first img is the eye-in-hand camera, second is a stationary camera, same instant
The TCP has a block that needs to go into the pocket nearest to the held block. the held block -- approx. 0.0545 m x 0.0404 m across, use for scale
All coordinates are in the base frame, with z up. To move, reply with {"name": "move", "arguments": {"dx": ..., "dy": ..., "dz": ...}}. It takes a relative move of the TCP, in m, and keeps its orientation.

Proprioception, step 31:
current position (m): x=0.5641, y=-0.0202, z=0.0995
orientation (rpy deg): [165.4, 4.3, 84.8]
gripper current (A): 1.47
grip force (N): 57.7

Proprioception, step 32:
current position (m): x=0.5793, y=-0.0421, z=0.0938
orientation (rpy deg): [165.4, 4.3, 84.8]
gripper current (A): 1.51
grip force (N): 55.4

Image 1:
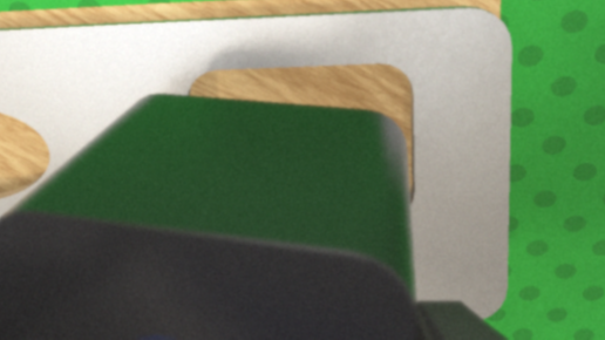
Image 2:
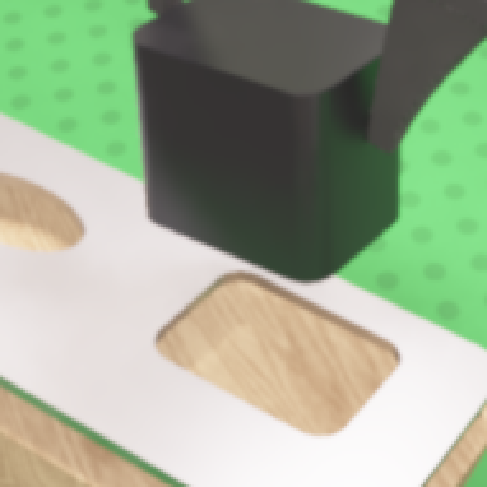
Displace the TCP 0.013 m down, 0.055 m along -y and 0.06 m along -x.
{"name": "move", "arguments": {"dx": -0.0600, "dy": -0.0550, "dz": -0.0130}}
